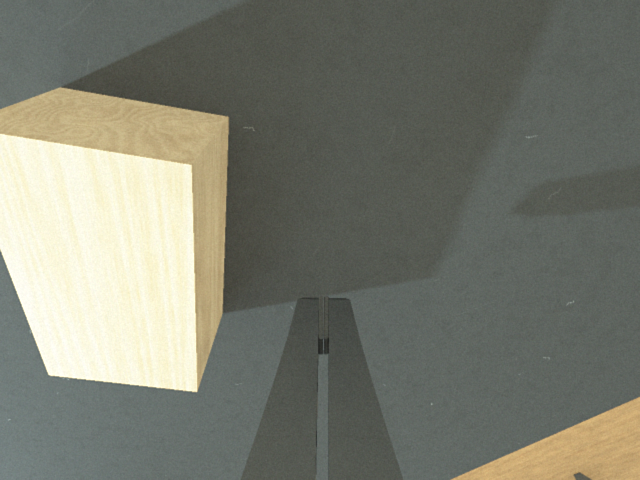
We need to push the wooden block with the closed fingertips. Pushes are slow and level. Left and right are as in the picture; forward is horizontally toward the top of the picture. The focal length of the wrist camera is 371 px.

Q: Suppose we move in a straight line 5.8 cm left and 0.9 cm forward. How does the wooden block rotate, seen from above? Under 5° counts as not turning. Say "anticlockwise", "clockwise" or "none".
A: none
